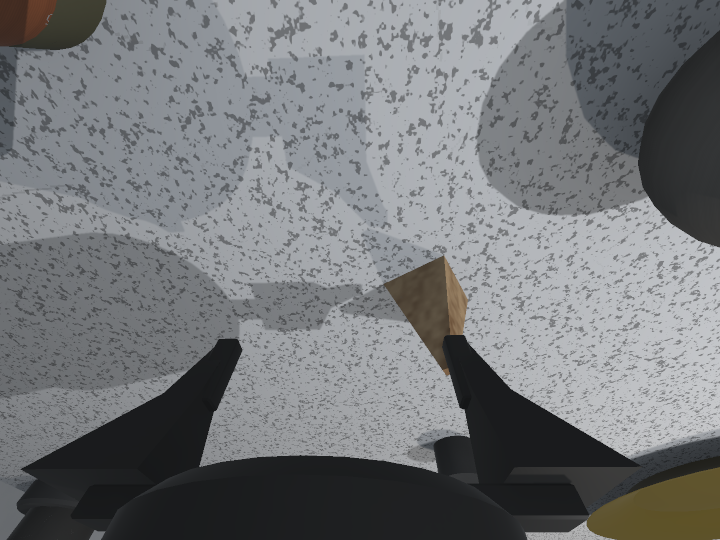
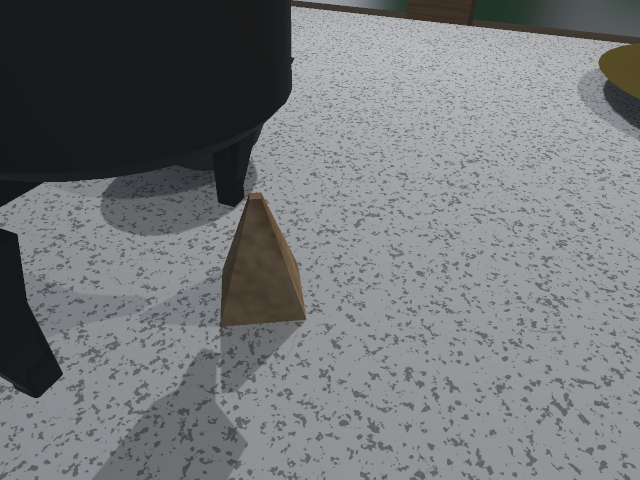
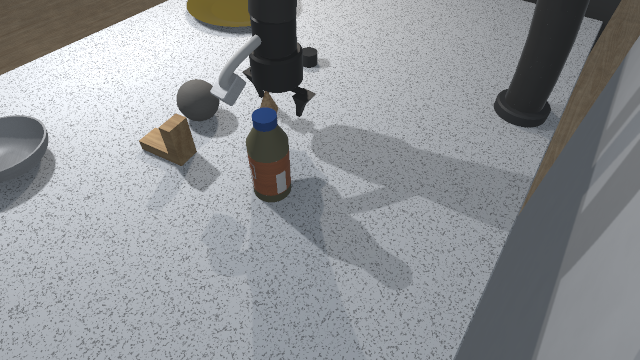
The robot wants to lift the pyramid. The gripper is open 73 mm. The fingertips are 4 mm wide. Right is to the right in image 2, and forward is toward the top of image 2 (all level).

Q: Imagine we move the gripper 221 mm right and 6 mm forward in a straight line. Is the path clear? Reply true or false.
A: false
